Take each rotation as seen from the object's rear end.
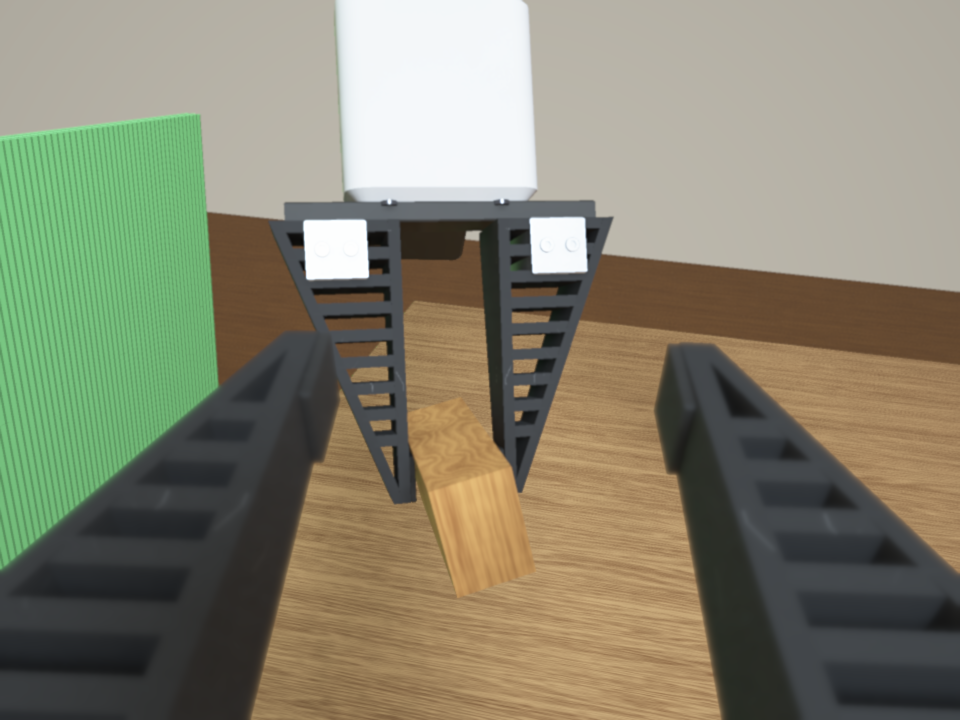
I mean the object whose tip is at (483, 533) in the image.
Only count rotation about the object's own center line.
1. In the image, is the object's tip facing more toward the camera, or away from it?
toward
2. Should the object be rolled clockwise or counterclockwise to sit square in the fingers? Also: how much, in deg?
counterclockwise, 13 deg
